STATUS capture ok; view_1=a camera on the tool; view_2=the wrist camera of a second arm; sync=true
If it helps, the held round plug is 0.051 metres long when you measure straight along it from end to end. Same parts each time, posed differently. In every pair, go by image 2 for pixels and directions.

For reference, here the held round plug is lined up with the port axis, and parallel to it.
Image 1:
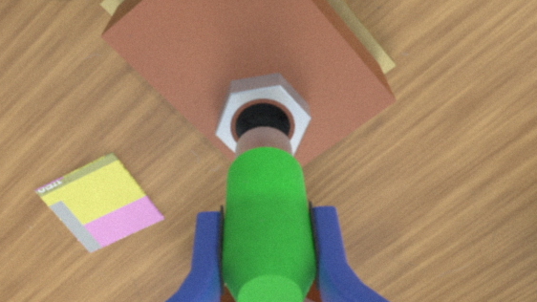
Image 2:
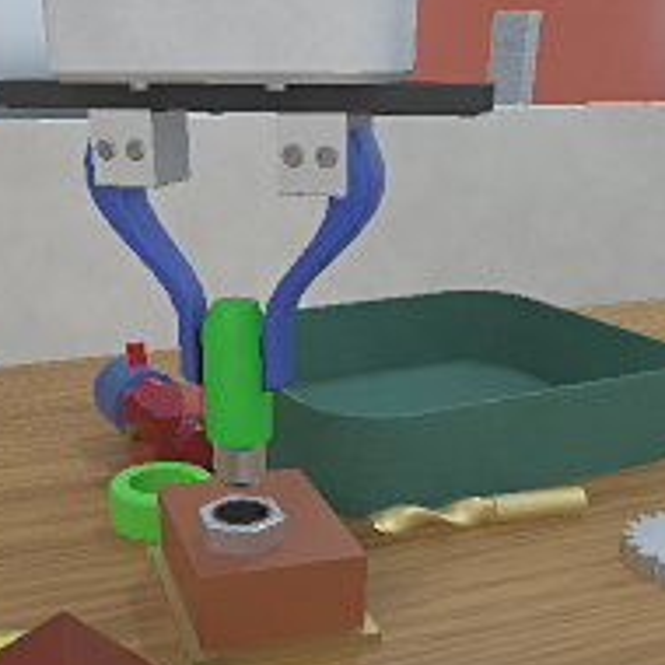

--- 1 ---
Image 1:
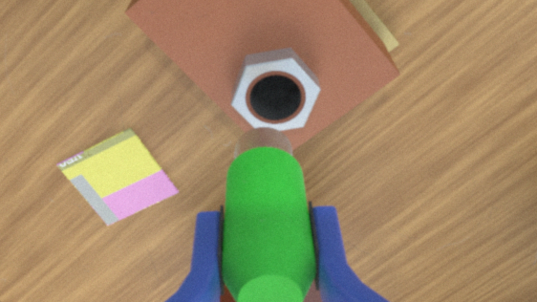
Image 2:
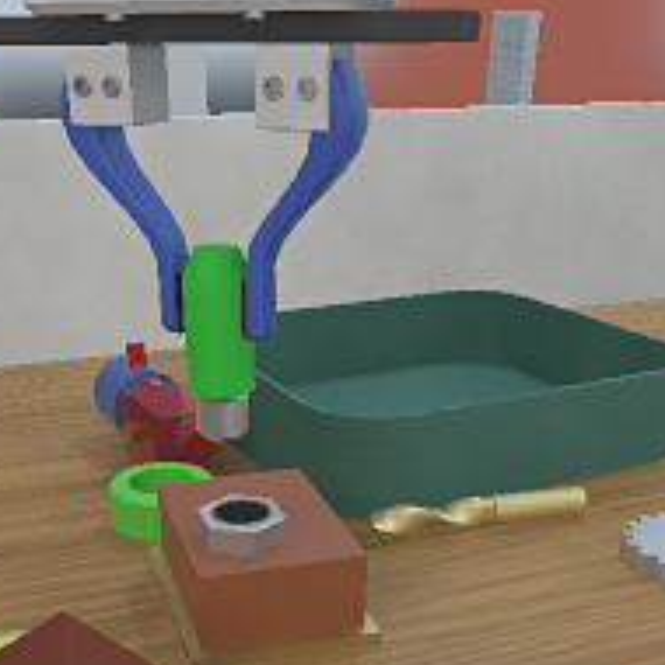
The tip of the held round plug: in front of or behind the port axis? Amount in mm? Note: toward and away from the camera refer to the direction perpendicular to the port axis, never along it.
Behind, 0.5 mm
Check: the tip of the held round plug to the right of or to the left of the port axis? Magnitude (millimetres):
Left, 4.4 mm
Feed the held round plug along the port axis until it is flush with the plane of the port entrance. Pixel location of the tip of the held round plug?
(226, 511)

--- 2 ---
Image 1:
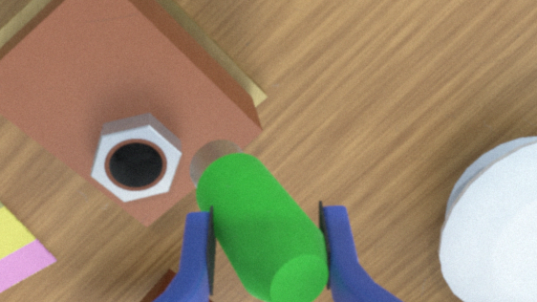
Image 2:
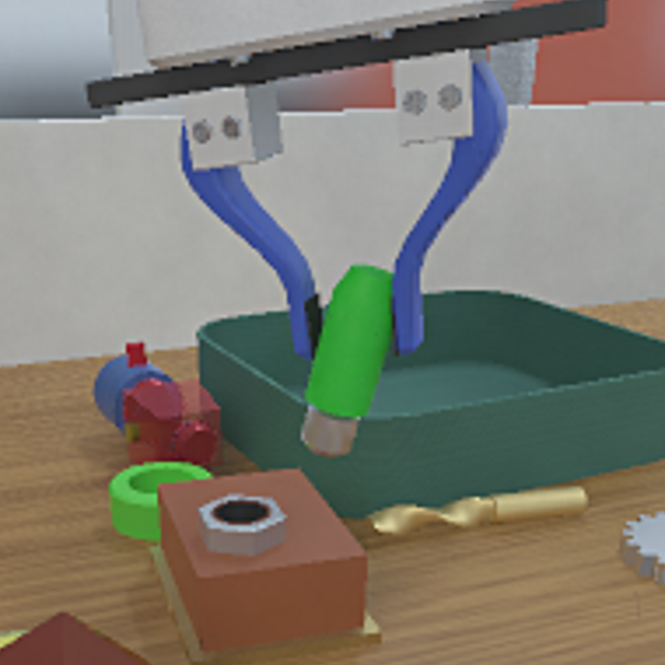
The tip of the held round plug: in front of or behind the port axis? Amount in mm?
Behind, 1.1 mm
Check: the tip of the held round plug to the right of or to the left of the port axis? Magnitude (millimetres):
Right, 24.1 mm
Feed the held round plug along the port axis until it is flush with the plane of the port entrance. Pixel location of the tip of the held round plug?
(323, 510)

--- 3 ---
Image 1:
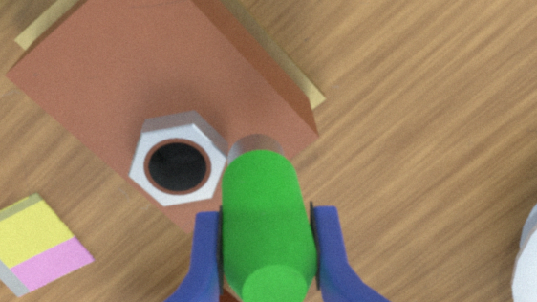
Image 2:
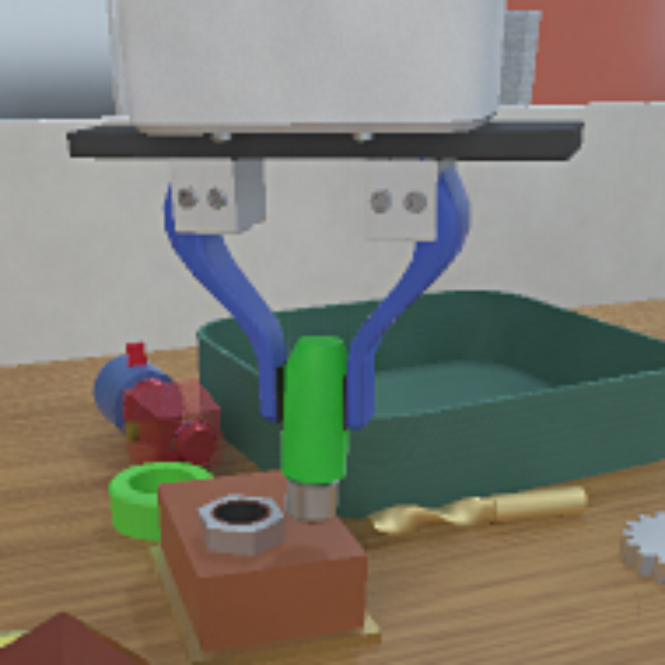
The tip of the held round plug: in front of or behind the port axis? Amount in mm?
In front, 5.3 mm
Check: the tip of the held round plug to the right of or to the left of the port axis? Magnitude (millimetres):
Right, 20.1 mm
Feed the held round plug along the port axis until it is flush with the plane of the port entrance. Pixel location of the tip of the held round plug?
(310, 519)

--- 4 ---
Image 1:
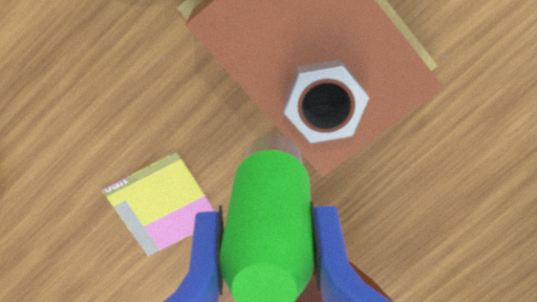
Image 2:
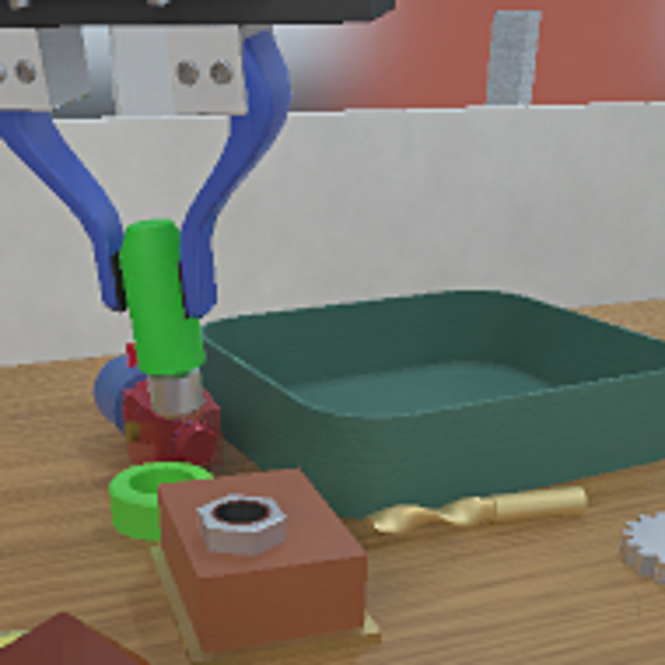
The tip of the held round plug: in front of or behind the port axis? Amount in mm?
Behind, 5.9 mm
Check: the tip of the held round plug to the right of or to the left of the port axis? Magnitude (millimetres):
Left, 16.5 mm
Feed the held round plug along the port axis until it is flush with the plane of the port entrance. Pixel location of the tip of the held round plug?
(185, 506)

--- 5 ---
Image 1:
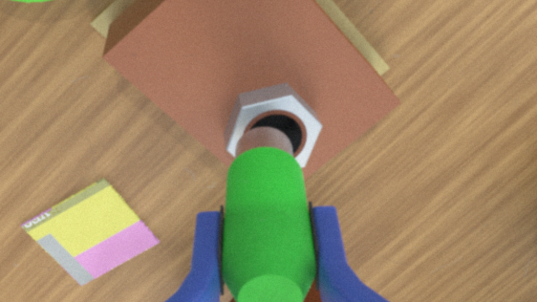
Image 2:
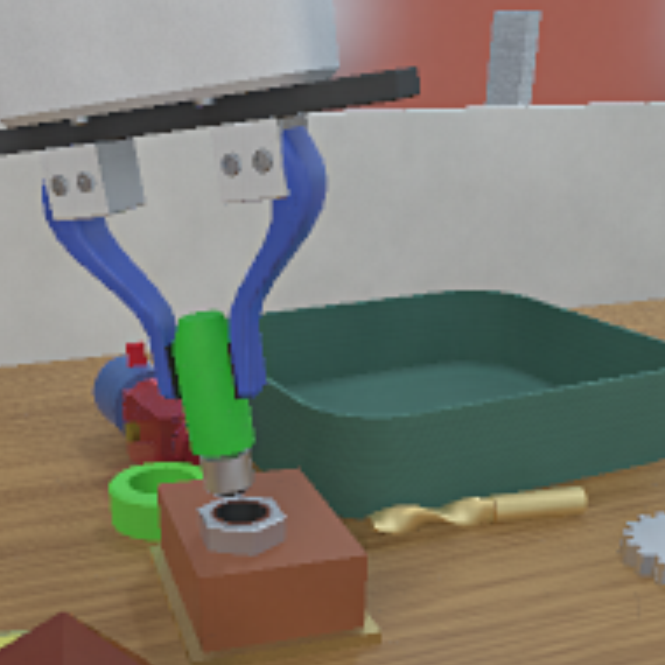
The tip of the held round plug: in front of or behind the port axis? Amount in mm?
Behind, 3.0 mm
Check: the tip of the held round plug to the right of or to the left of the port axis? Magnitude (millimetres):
Left, 2.9 mm
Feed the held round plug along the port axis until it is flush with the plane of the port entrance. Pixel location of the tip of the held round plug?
(231, 508)
